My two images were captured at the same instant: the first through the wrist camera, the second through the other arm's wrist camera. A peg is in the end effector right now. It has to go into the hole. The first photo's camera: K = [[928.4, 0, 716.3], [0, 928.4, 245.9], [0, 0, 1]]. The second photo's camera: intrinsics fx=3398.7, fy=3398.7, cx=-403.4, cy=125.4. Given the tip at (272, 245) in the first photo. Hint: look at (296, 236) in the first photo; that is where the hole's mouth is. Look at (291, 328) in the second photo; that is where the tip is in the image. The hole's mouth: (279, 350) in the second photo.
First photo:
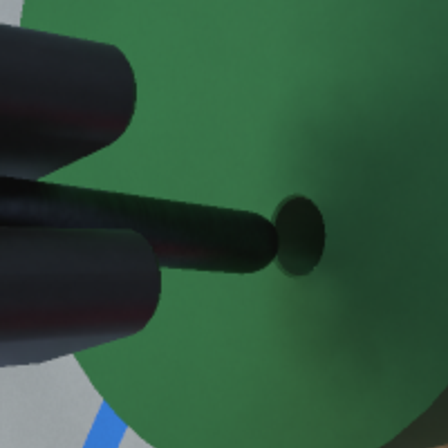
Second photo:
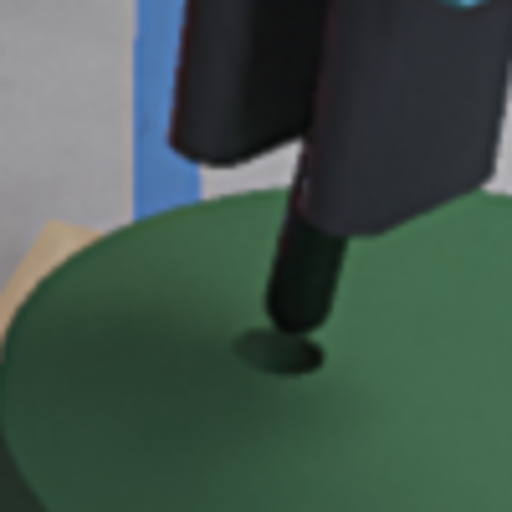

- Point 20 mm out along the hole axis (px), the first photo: (109, 232)
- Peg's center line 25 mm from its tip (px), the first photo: (16, 217)
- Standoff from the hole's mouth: 2 mm
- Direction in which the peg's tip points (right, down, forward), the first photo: [0.48, 0.10, 0.87]
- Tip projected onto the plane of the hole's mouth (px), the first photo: (284, 245)
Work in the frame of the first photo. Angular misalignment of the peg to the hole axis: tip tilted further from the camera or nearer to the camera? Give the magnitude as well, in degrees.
Nearer, 1°
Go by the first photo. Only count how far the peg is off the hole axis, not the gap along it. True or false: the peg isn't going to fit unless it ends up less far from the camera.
True
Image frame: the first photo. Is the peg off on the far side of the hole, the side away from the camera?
Yes
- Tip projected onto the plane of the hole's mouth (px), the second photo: (289, 341)
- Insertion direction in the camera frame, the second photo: [-0.03, 0.88, 0.47]
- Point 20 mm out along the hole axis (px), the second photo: (305, 176)
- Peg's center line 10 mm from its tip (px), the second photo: (311, 246)
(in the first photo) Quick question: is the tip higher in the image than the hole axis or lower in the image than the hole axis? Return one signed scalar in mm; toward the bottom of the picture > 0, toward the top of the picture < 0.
1
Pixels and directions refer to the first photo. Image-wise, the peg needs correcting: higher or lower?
Higher
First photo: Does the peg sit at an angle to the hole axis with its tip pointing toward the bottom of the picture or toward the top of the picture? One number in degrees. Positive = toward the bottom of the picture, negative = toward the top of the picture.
5
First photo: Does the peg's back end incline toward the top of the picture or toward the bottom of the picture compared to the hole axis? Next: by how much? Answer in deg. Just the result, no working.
Up, 5°
